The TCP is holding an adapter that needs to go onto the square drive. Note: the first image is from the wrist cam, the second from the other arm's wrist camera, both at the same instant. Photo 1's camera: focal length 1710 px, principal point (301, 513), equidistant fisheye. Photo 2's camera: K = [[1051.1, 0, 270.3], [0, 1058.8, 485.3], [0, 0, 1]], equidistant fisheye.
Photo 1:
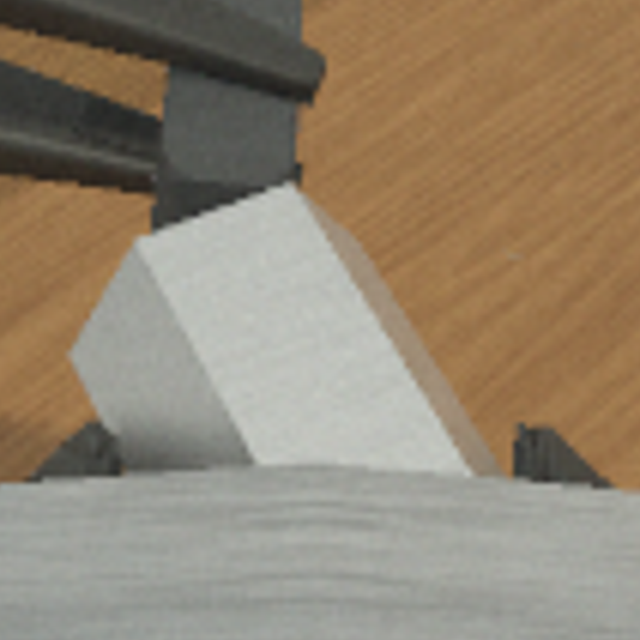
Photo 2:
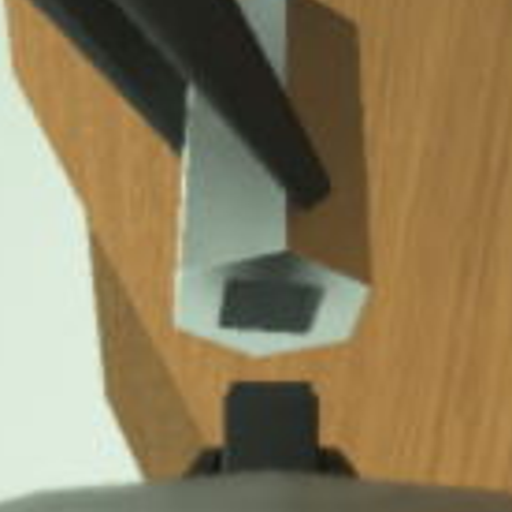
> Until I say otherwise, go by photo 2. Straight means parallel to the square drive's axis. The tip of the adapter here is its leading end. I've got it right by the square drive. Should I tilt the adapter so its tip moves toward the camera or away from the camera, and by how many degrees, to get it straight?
Tip away from the camera, 28°
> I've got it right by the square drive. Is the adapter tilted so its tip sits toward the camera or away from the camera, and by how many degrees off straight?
Tip toward the camera, 28°
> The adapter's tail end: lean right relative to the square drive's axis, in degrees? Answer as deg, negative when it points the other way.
0
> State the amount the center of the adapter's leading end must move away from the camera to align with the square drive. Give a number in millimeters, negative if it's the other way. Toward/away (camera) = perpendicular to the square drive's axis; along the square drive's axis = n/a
0
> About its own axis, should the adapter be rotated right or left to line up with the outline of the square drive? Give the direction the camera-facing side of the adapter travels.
Left
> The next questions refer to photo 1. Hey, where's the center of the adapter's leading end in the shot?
(215, 294)
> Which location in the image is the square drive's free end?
(219, 214)
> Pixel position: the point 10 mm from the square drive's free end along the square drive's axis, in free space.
(213, 296)
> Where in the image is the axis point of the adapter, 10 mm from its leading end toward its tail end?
(263, 378)
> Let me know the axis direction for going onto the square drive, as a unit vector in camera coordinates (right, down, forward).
[0.03, -0.85, 0.53]
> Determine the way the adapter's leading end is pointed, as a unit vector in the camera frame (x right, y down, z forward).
[-0.44, -0.80, 0.41]
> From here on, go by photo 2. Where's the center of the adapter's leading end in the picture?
(269, 307)
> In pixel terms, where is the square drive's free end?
(270, 381)
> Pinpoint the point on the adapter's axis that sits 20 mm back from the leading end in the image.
(270, 188)
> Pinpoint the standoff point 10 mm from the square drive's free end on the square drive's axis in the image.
(270, 306)
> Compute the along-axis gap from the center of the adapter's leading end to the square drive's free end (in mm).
10
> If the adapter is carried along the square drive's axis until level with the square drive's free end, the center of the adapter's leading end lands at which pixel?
(269, 381)
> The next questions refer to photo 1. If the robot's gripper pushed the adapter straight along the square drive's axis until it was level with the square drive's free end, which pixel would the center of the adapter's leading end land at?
(220, 213)
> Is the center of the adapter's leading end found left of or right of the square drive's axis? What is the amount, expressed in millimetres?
0 mm
